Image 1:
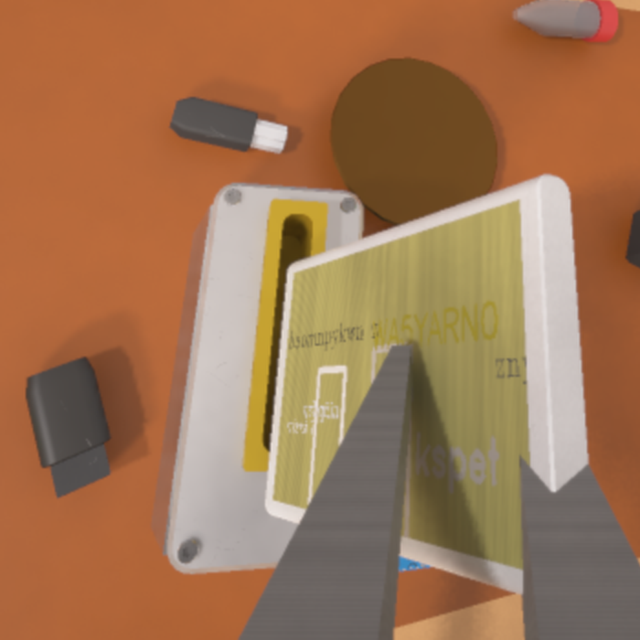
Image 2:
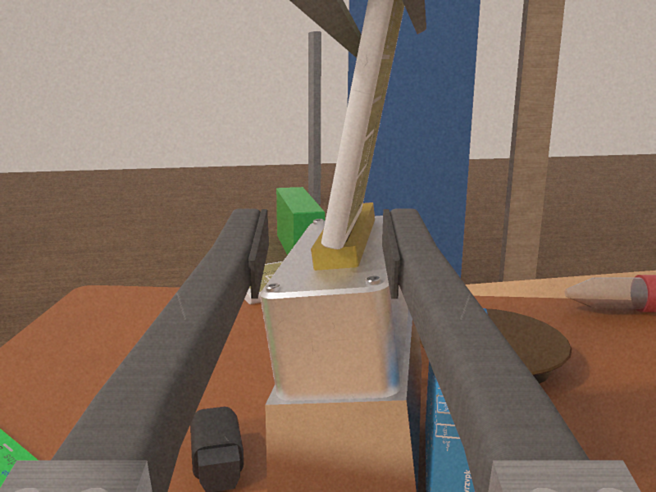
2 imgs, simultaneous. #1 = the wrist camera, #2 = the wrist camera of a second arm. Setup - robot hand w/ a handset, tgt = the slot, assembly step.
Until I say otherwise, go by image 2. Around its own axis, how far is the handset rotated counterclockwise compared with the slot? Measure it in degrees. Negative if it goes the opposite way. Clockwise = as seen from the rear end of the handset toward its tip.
-1

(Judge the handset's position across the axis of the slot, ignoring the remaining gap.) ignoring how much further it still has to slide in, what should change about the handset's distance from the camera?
make it farther

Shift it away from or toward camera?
Away

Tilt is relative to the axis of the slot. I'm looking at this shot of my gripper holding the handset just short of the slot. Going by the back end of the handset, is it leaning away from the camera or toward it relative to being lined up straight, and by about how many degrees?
Toward the camera, 3°

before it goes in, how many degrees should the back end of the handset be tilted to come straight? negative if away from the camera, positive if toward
-3°

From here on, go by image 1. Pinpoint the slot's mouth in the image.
(289, 325)

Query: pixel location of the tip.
(290, 380)

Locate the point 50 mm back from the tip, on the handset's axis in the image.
(379, 375)

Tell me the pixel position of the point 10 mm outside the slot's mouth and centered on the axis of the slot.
(292, 322)

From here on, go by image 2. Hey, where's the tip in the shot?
(343, 225)

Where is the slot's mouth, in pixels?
(345, 223)

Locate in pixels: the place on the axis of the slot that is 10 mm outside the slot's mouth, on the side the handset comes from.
(342, 201)

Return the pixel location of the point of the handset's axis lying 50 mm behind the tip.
(367, 106)

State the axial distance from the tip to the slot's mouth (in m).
0.003 m

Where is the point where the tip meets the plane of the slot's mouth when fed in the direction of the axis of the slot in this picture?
(344, 231)

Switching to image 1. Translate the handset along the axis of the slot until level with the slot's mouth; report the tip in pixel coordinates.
(289, 380)
